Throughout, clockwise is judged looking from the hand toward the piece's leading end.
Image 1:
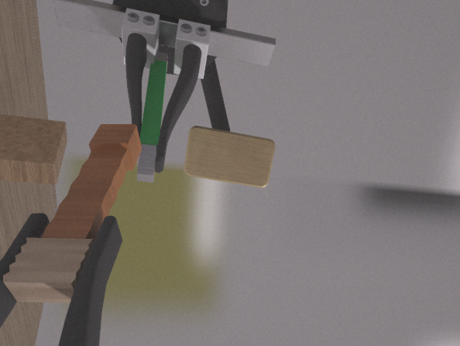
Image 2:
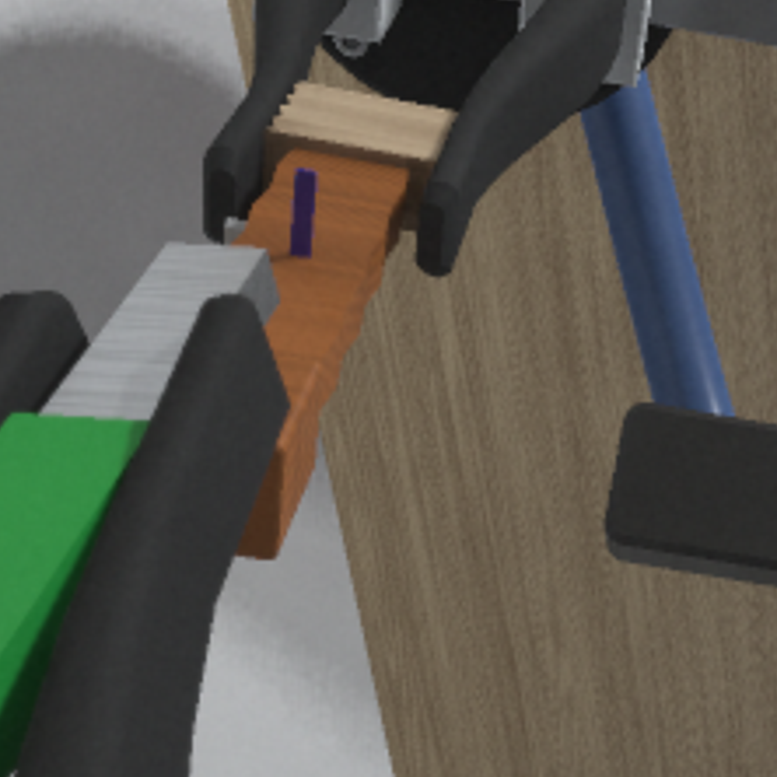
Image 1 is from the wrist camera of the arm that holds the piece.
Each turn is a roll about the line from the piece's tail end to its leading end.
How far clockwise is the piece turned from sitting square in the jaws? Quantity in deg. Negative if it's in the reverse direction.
-1

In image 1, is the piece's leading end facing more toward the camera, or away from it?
away
